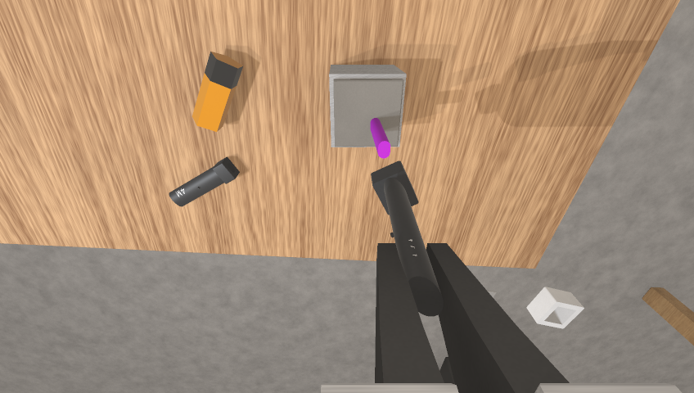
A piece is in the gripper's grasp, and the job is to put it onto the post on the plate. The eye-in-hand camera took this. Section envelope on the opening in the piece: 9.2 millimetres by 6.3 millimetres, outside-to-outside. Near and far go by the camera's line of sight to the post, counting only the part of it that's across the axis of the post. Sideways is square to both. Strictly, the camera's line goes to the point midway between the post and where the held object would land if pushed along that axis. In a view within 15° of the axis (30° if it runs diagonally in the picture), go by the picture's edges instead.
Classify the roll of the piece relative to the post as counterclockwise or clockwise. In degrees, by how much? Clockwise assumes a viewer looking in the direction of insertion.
27 degrees counterclockwise
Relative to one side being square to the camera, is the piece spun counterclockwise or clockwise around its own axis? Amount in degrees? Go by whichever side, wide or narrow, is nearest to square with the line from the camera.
9 degrees counterclockwise
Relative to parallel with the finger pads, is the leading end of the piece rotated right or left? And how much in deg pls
0 degrees
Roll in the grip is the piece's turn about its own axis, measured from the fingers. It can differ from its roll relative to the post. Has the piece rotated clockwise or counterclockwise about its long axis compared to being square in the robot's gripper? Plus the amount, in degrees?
27 degrees counterclockwise
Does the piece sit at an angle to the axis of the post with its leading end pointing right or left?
Right
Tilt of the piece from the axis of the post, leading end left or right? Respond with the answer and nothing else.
Right
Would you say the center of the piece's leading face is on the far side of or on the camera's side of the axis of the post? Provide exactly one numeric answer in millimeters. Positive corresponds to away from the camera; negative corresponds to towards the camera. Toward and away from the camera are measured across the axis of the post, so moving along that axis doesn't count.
4
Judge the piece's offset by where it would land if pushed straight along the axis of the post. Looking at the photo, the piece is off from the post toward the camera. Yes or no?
No
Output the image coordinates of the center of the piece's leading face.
(392, 182)
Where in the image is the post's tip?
(384, 149)
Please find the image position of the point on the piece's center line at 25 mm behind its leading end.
(402, 217)
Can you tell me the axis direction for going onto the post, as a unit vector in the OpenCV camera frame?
[-0.03, -0.50, 0.87]
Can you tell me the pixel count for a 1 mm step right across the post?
2.1
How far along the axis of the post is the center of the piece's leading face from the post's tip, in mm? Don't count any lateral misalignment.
26 mm
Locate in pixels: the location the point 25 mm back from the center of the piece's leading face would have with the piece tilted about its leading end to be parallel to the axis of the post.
(404, 216)
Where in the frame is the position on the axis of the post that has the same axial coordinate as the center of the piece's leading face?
(392, 173)
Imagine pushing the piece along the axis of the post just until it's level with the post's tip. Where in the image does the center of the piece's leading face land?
(384, 157)
